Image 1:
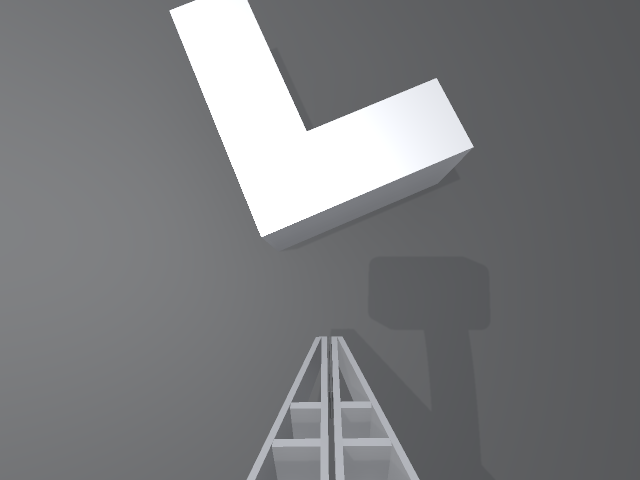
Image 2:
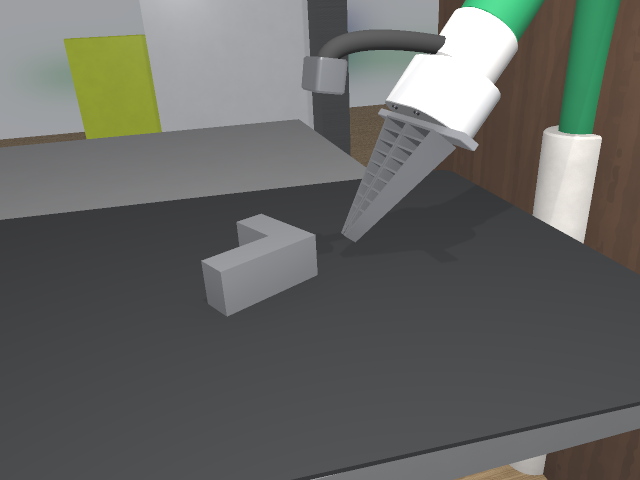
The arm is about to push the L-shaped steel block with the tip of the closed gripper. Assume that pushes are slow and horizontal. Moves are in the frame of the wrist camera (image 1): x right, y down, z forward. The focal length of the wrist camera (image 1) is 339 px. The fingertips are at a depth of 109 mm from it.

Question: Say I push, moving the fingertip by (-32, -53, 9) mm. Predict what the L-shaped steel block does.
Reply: It slides, and turns clockwise by about 25° (seen from above).

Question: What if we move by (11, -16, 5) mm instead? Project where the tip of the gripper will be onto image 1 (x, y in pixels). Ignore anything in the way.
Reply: (362, 298)

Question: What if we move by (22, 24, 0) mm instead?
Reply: (399, 422)

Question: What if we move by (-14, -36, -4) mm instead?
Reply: (285, 235)

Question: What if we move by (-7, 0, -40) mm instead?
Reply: (302, 413)

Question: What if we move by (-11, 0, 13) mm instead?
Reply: (298, 338)

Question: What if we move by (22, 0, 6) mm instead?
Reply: (393, 343)
